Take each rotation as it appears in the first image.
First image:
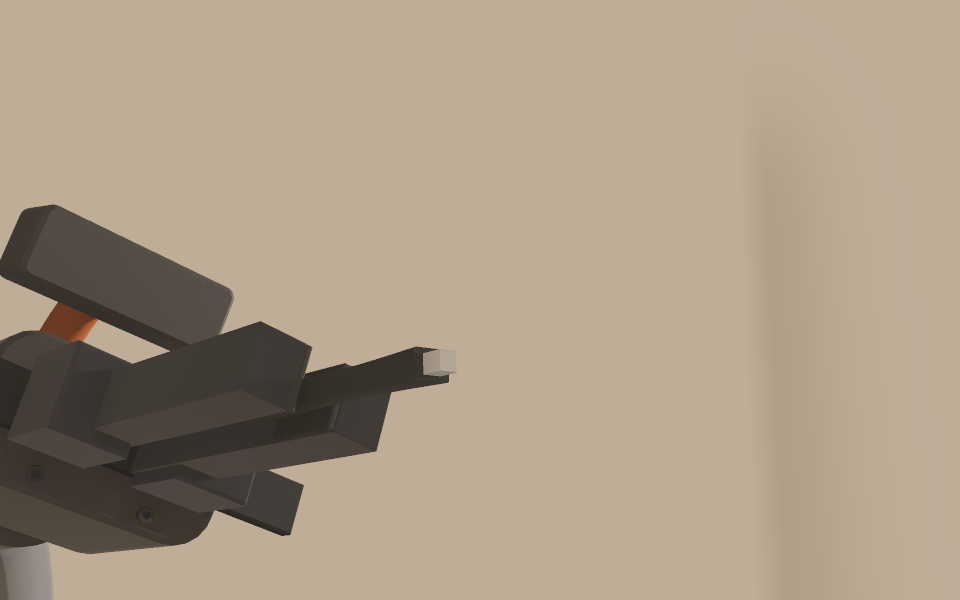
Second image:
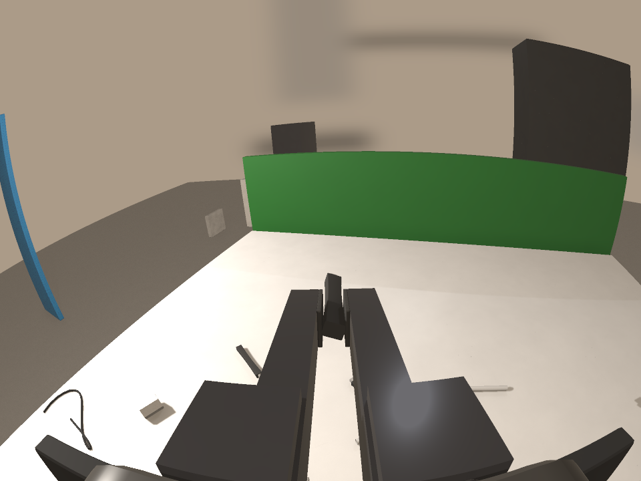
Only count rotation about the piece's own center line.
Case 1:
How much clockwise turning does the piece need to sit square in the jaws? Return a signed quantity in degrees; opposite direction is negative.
+18
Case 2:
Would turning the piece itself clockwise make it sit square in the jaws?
Yes
